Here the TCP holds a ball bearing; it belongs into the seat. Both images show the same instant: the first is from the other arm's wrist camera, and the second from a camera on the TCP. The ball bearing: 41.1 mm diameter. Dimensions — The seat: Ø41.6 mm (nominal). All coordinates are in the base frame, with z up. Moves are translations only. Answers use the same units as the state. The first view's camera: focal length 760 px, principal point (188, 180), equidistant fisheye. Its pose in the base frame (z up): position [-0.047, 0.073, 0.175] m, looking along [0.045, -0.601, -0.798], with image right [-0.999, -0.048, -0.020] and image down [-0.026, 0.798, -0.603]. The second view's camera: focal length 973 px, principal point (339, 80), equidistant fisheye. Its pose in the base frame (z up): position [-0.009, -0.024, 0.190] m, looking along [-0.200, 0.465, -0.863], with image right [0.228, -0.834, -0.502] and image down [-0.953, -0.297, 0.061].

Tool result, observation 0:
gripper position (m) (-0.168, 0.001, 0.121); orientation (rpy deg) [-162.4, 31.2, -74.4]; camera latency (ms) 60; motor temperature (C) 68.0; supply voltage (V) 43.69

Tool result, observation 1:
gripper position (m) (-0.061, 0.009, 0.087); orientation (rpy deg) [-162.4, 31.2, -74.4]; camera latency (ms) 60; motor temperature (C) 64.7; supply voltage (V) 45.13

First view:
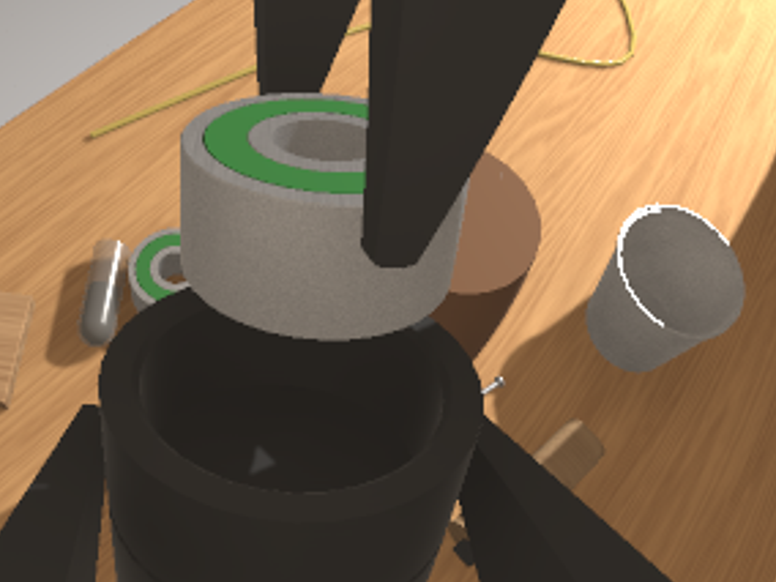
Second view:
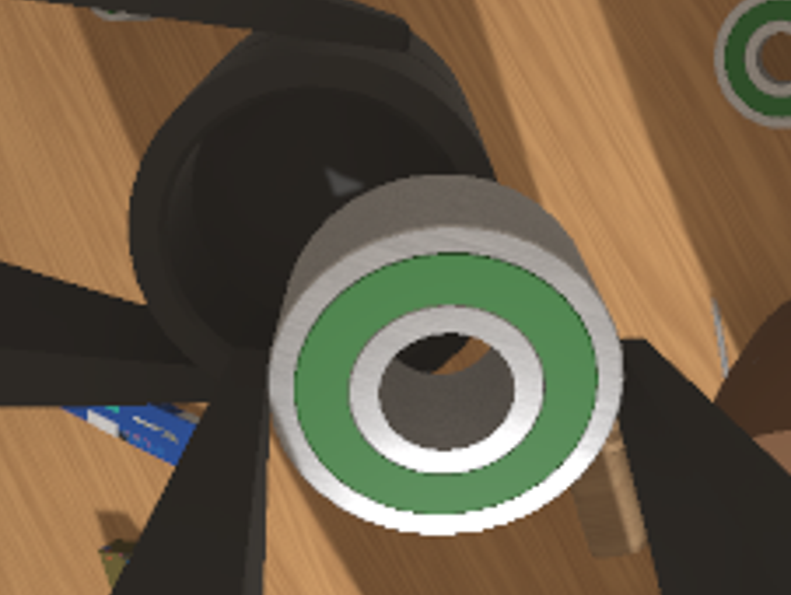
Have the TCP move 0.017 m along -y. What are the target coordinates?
(-0.061, -0.008, 0.087)
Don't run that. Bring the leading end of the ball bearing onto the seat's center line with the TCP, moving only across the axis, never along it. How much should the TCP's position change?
(0.004, 0.016, 0.009)
